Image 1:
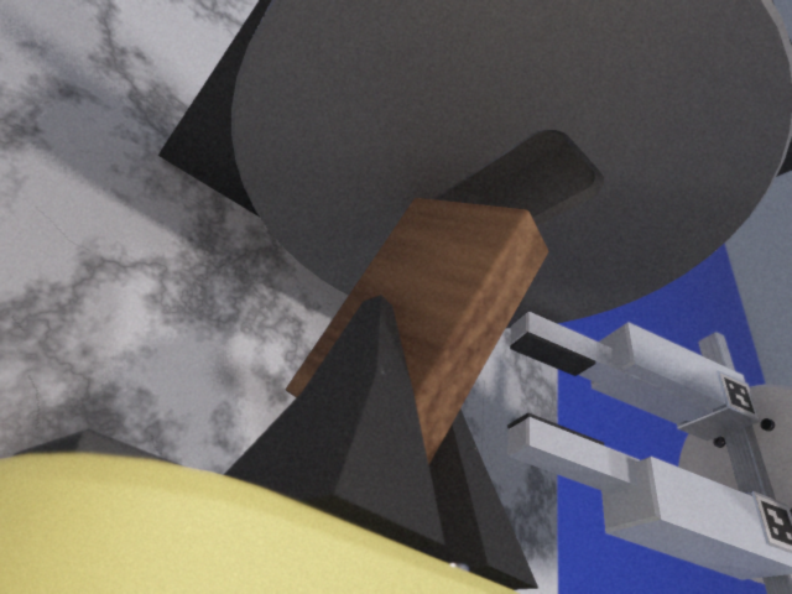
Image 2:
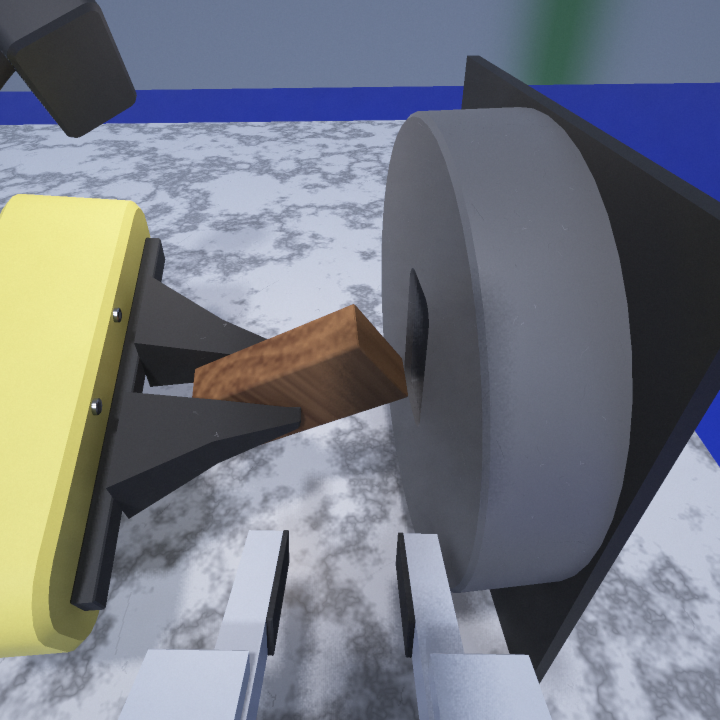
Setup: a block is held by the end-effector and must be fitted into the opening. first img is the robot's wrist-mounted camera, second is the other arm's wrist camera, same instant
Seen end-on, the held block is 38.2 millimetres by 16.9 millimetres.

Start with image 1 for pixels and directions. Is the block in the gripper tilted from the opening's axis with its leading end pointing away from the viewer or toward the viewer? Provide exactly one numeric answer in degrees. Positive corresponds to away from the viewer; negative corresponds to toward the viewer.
-11
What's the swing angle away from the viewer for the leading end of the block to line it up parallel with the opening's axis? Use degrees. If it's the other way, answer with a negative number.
11
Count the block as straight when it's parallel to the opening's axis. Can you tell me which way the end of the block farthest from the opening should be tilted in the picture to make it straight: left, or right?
Right
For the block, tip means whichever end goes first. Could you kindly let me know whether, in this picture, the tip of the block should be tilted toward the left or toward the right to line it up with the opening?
The tip should be tilted toward the left.
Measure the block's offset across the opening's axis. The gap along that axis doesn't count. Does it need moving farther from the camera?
Yes.
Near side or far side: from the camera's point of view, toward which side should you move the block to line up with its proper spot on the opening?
Far side
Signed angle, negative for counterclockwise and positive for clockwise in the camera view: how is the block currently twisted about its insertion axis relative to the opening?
16°
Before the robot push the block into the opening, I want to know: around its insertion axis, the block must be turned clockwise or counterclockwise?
Counterclockwise
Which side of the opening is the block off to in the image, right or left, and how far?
Left, 7.2 mm
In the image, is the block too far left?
Yes
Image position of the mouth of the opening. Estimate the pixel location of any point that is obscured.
[504, 201]
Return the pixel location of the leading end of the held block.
[478, 222]
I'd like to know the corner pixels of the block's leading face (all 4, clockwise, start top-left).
[415, 197], [528, 209], [548, 251], [440, 232]
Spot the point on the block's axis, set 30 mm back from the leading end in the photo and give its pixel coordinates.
[421, 313]
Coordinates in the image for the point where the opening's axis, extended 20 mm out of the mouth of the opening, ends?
[505, 256]
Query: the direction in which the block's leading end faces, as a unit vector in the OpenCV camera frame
[0.52, -0.81, 0.26]
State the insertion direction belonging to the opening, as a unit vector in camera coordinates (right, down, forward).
[0.12, -0.83, 0.55]
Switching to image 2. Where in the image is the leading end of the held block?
[382, 352]
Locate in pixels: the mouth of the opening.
[414, 350]
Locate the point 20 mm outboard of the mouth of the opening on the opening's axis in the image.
[352, 355]
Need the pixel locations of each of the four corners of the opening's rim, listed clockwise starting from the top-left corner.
[411, 268], [428, 312], [417, 426], [404, 378]
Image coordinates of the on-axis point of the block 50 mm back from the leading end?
[260, 397]
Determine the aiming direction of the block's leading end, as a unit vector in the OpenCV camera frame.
[0.88, -0.32, -0.34]
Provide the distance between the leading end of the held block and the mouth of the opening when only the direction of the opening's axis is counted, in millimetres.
9.3 mm
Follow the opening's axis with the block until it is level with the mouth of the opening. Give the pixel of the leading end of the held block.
[410, 350]
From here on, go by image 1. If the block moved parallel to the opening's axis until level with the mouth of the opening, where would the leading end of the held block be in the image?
[478, 198]
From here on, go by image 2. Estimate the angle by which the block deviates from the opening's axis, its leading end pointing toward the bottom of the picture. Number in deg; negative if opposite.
-15
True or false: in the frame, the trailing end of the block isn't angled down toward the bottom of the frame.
False
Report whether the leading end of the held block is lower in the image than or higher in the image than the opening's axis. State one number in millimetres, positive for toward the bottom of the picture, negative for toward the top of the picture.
0.0
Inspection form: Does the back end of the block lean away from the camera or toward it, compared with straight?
The back end leans 25° away from the camera.
